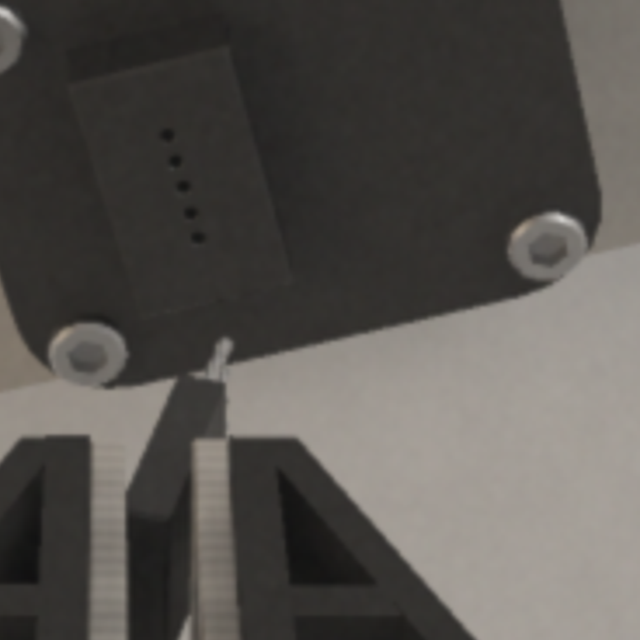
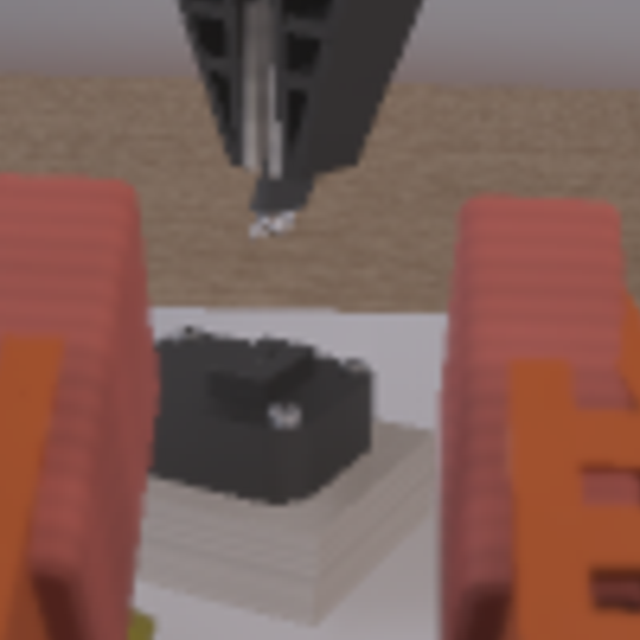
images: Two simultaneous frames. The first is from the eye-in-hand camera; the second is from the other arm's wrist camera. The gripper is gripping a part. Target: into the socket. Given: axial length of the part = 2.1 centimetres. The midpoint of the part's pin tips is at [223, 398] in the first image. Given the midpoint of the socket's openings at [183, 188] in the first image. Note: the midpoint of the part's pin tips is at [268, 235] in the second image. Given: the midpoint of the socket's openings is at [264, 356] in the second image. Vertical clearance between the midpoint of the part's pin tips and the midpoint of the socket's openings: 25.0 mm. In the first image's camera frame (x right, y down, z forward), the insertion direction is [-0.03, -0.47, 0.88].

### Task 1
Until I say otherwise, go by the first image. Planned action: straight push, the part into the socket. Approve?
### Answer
No. Tilt the part's rear end 18° right and 2° towards the camera, pivoting on its leading end. Roll it 15° counterclockwise, as seen from its rear end. Shift the part 1.7 mm left and 3.2 mm towards the camera. Then slide it straight in.
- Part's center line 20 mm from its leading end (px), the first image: [148, 577]
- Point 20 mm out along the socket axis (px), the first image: [194, 326]
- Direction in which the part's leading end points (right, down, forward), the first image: [0.28, -0.51, 0.82]
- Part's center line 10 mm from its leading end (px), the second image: [282, 192]
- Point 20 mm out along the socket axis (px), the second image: [265, 263]
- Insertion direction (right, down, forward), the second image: [-0.04, 0.97, 0.25]
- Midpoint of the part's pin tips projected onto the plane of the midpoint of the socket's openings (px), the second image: [267, 351]
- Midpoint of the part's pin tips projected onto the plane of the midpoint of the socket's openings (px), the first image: [206, 219]
